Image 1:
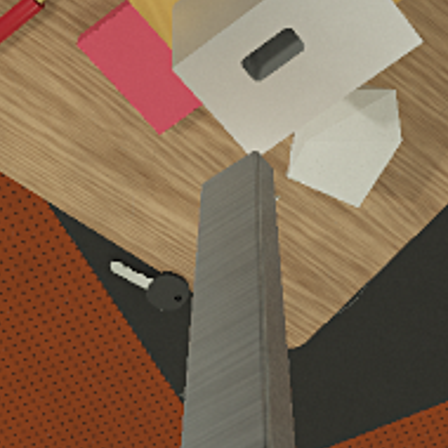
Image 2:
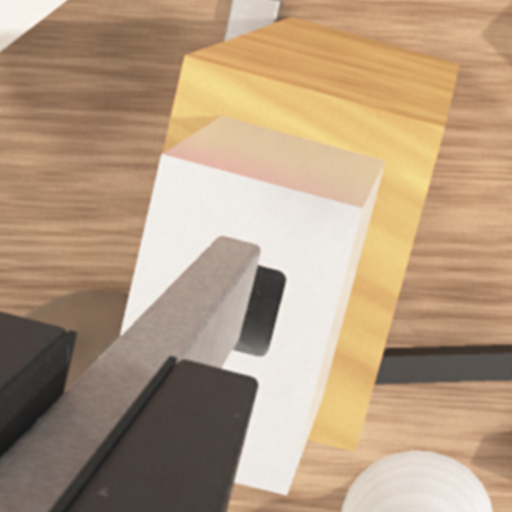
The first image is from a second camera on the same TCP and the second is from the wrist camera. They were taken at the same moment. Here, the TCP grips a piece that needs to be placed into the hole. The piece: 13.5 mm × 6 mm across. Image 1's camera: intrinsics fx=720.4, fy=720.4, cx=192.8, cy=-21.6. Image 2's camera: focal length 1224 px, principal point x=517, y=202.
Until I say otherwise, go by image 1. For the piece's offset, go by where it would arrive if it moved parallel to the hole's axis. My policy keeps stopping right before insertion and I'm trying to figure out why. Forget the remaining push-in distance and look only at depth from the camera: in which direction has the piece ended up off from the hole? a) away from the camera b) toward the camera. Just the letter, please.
a

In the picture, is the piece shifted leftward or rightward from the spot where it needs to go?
It's shifted leftward.

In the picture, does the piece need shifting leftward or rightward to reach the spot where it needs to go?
It needs shifting rightward.

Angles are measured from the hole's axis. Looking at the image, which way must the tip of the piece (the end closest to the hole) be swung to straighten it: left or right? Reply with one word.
left

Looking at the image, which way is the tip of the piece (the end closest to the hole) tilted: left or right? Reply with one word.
right

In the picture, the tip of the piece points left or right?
right
